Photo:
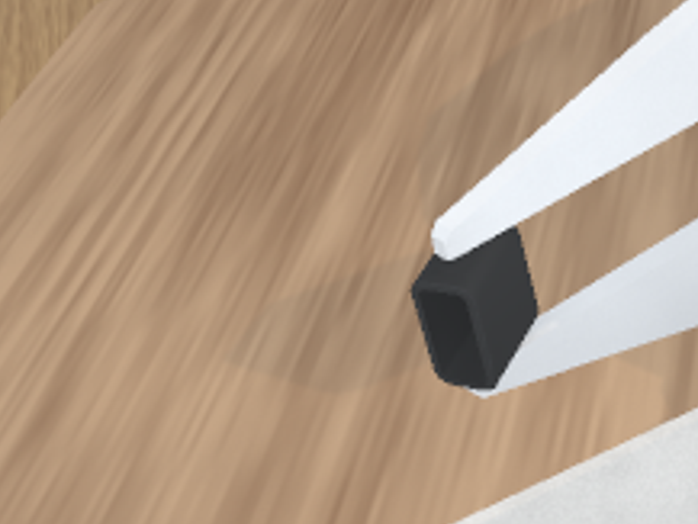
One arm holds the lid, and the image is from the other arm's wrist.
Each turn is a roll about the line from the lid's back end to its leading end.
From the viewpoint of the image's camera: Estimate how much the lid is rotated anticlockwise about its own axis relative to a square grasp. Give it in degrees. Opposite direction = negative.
1
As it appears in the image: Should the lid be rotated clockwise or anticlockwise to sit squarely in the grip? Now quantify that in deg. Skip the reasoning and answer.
Clockwise, 1°
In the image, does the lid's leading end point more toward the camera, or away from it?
Toward
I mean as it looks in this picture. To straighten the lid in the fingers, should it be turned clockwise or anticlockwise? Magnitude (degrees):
Clockwise, 1°
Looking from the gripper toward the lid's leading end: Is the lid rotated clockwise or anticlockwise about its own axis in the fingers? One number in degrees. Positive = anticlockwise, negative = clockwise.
-1
